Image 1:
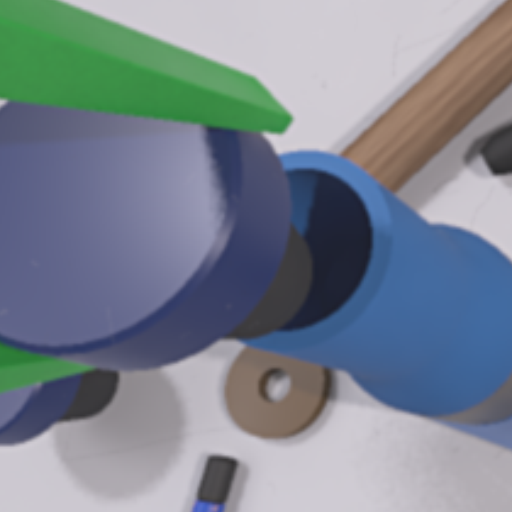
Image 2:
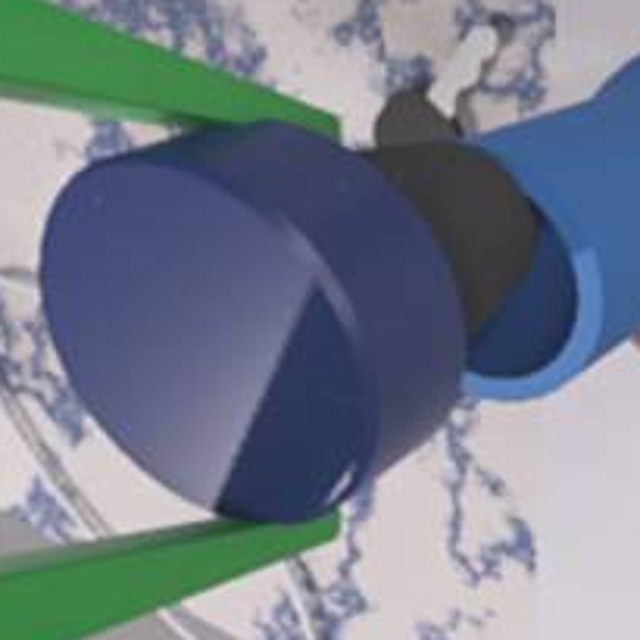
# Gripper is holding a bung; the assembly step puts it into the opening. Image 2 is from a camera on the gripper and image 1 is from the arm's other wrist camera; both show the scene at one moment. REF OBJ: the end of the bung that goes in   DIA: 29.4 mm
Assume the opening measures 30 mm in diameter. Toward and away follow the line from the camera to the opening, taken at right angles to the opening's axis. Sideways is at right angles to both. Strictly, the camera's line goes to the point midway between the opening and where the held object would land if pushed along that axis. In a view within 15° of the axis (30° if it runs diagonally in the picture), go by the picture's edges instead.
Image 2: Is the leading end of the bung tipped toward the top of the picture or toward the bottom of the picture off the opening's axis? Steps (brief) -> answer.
Leading end at (462, 222)
30 mm back along its center line: (297, 304)
If it were straight, that would be at (295, 291)
The difference has a component of 12.2 px toward the bottom of the picture
At about 9.36 px/mm, that's 12.2 / 9.36 = 1.3 mm
Its back end leans asin(1.3 / 30) = 2° that way, so its leading end points toward the top of the picture
Answer: Up
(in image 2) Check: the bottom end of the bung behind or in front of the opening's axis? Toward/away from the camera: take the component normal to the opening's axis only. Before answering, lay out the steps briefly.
Image 2: leading end at (462, 222), opening at (481, 278)
Image 1: leading end at (250, 277), opening at (292, 247)
Let g be the gap along the axis, d the offset away from image 2's camera, and s the offset downward in image 2
s ≈ -7.8 mm
In image 2 it looks -1.4 mm out along the axis: 0.64 g + 0.77 d + 0.03 s = -1.4
In image 1 it looks 3.6 mm out along the axis: 0.52 g - 0.86 d - 0.01 s = 3.6
Solving: g = 1.8 mm, d = -3.0 mm
Answer: In front
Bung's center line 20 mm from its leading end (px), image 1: (187, 245)
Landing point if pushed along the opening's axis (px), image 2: (470, 219)
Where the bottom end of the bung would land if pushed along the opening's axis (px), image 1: (256, 279)
